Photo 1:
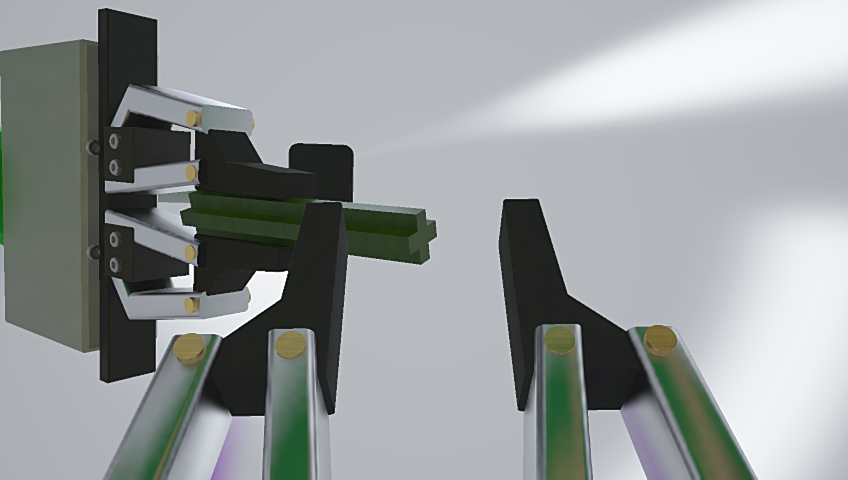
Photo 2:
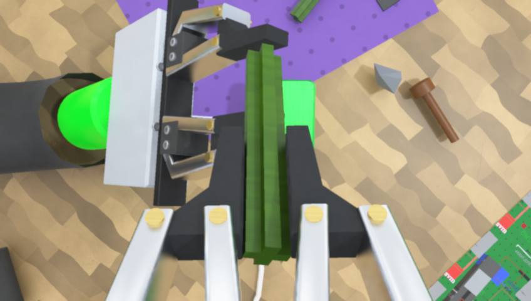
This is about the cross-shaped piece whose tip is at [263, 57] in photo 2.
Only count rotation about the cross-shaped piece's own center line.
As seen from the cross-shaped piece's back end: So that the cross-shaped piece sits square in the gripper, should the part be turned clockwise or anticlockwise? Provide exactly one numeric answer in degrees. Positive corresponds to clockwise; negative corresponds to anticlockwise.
-15.6

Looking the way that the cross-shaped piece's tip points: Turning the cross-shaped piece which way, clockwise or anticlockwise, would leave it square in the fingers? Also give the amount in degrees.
Anticlockwise, 15.6°

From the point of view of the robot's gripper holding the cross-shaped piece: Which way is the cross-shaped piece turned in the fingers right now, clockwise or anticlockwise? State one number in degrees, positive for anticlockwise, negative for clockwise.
-15.6
